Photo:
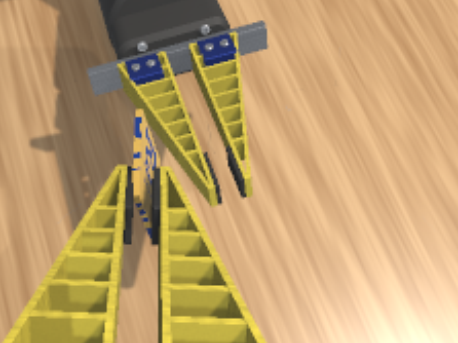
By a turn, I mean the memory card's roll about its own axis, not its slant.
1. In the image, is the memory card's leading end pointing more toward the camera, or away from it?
away

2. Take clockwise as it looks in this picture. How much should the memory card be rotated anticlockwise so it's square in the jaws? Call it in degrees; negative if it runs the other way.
-15.3
